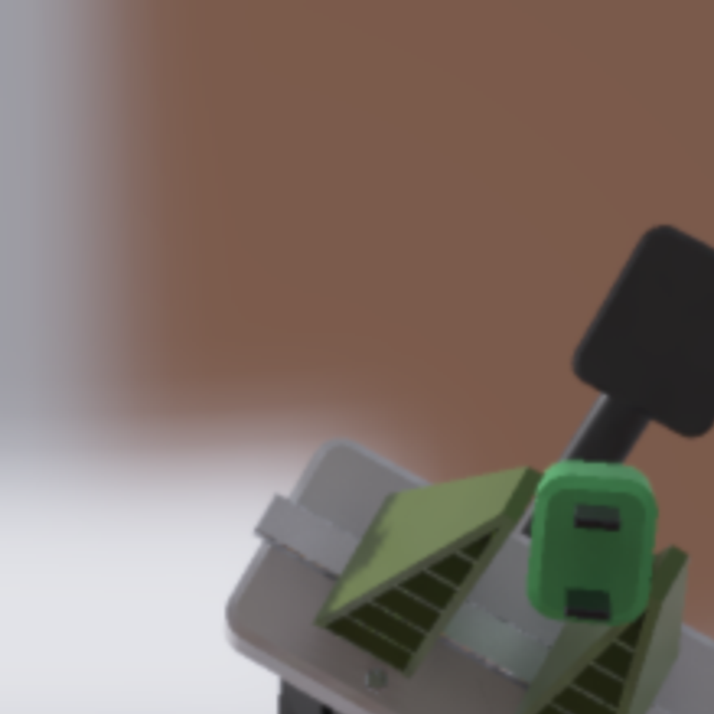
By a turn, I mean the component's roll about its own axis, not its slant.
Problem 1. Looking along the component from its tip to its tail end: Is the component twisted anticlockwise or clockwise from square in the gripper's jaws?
anticlockwise
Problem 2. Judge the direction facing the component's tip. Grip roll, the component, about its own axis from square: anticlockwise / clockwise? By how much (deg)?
anticlockwise, 25 degrees
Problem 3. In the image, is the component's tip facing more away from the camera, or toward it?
toward
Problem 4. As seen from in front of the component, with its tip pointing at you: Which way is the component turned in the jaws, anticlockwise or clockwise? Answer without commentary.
anticlockwise
